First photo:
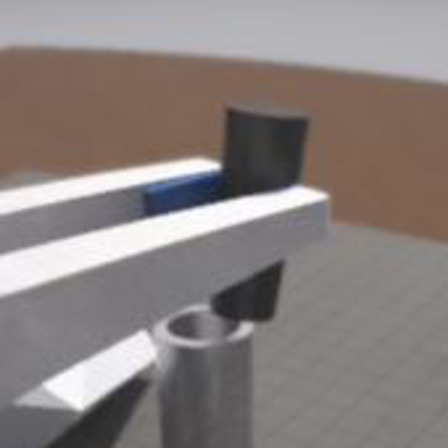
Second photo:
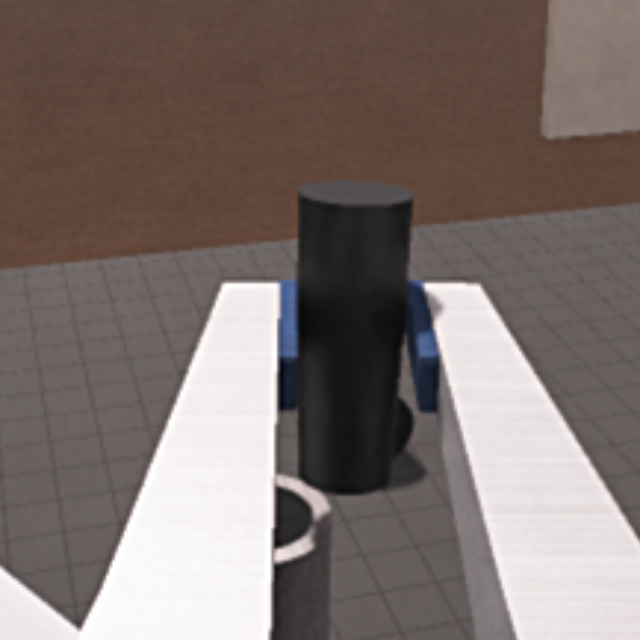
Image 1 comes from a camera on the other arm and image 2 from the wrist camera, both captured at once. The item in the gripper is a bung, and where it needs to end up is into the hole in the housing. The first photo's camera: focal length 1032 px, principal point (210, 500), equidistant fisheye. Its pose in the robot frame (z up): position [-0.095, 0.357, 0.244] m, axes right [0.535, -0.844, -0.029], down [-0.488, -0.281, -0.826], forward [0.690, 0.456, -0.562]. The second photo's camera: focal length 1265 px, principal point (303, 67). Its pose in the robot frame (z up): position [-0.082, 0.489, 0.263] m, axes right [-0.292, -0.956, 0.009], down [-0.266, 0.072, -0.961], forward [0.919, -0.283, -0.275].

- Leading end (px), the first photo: (242, 311)
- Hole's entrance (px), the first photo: (203, 325)
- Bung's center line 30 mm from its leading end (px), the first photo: (263, 143)
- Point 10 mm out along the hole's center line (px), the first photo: (201, 274)
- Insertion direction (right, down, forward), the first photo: [0.03, 0.83, 0.56]
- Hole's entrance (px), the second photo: (259, 516)
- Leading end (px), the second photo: (344, 474)
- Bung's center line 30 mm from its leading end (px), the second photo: (353, 238)
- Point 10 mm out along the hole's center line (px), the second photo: (258, 446)
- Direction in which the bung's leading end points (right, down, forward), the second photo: [-0.04, 0.99, 0.12]
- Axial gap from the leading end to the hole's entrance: 6.0 mm
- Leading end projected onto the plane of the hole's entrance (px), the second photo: (343, 516)
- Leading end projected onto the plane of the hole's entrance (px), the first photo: (242, 342)
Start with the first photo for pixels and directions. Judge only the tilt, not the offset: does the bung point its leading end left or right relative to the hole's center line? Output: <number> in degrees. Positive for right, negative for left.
-8
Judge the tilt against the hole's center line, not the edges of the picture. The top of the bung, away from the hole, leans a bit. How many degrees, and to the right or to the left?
8° to the right
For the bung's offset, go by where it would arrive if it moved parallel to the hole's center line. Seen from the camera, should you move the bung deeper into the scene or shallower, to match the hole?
Deeper
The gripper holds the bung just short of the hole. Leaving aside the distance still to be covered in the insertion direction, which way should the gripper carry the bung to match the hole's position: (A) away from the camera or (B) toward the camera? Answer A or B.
A
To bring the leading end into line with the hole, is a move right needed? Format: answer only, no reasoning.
No
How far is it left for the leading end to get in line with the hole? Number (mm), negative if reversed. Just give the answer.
6.9
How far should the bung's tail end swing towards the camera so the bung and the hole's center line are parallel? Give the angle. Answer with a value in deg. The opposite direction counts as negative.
5
